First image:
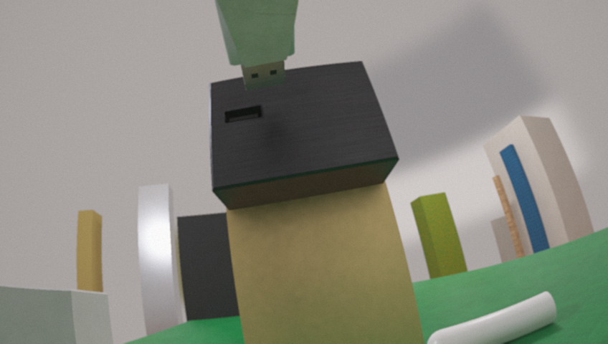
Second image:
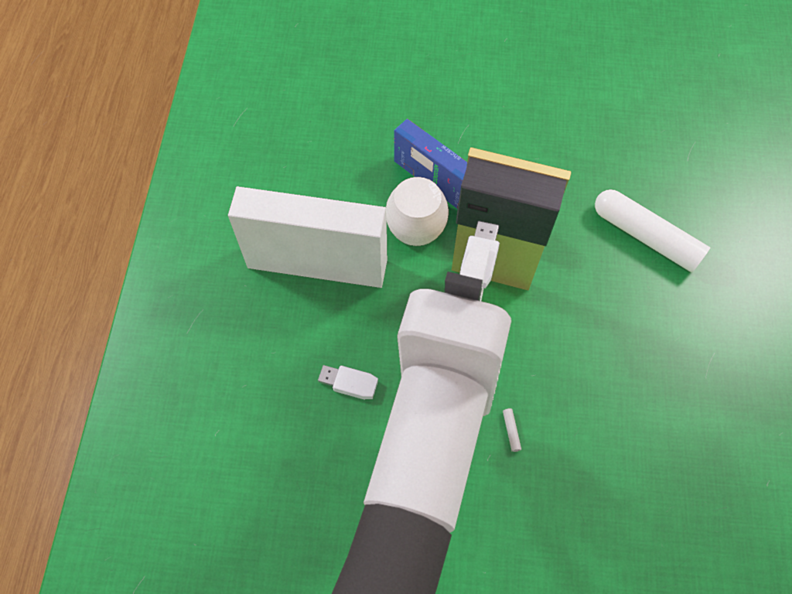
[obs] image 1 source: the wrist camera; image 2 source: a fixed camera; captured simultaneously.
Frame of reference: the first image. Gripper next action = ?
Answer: Tilt the held USB drive's rear end 3 deg toward the viewer, pivoting on its tip. Turn it 3 deg clockwise, as seen from its rear end. Shift the held USB drive 9 mm to the left and 1 mm toward the viewer. Then guide it straight in.
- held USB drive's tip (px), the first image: (264, 82)
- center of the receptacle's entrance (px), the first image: (242, 114)
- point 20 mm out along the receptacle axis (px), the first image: (230, 73)
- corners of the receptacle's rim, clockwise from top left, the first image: (224, 111), (260, 105), (262, 117), (225, 123)
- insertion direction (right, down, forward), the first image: [0.00, 0.39, 0.92]
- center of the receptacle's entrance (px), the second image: (477, 207)
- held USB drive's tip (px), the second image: (488, 225)
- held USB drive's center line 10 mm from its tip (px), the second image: (484, 239)
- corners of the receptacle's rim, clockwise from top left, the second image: (467, 203), (488, 208), (487, 212), (467, 207)
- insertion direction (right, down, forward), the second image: [0.28, -0.87, 0.41]
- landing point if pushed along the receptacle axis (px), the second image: (492, 209)
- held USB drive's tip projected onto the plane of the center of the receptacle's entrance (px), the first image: (268, 104)

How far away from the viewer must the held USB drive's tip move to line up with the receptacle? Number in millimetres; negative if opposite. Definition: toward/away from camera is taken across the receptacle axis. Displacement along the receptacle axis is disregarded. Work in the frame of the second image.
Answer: 3

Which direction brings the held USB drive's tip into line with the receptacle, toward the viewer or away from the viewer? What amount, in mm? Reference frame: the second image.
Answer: 3 mm away
